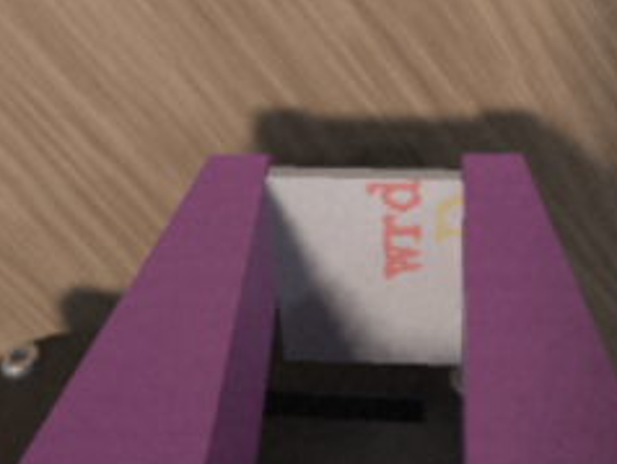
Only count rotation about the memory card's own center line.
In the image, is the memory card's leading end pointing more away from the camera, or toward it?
away
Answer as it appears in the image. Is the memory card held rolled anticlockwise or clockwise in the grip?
clockwise
